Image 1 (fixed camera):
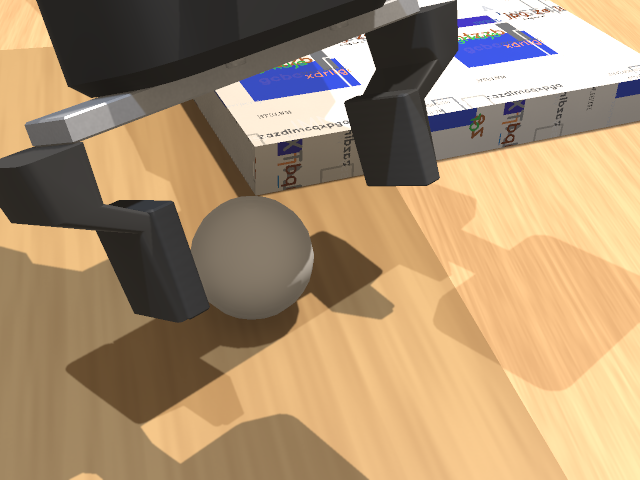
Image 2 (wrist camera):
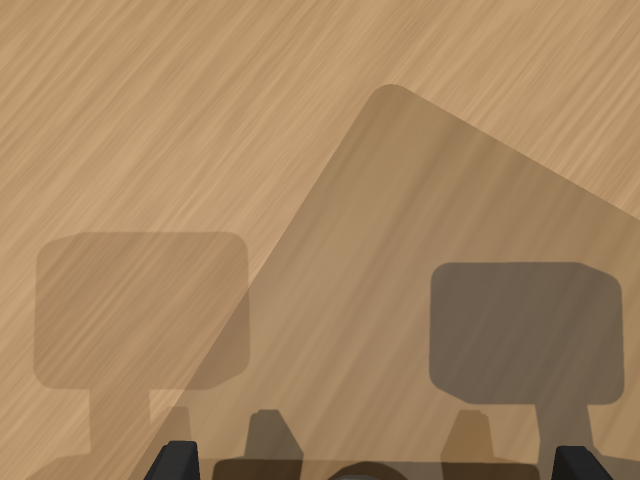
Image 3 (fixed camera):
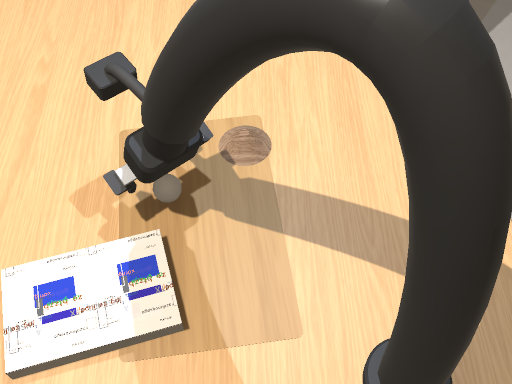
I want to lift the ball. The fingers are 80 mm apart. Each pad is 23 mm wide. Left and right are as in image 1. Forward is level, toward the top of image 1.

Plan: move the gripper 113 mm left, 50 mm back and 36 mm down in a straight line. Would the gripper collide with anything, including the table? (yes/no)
yes
